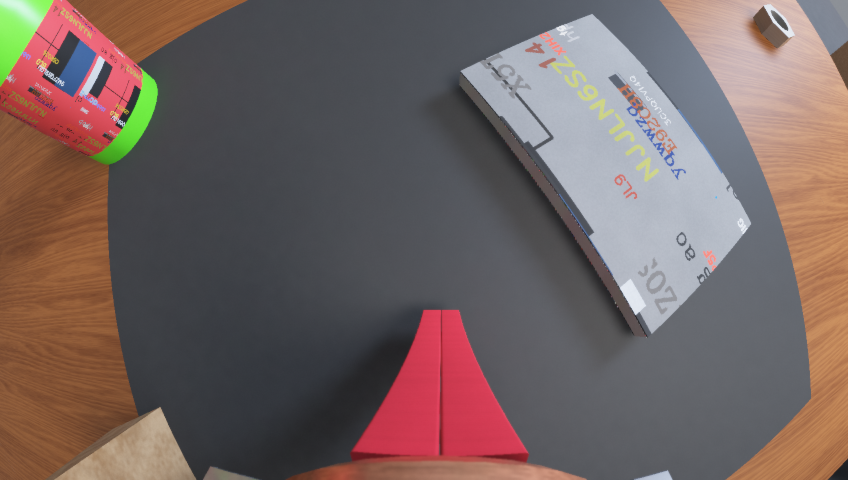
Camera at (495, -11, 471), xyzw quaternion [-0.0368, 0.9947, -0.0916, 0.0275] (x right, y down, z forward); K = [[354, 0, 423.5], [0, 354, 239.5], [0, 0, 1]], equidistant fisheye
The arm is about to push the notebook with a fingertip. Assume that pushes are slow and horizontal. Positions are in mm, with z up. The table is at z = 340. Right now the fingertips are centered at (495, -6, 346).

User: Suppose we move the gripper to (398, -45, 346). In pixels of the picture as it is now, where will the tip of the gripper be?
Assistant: (675, 230)

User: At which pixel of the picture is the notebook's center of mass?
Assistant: (623, 151)

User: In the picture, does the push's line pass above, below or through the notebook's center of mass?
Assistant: Below it

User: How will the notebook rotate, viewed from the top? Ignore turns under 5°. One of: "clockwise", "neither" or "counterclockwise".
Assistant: counterclockwise
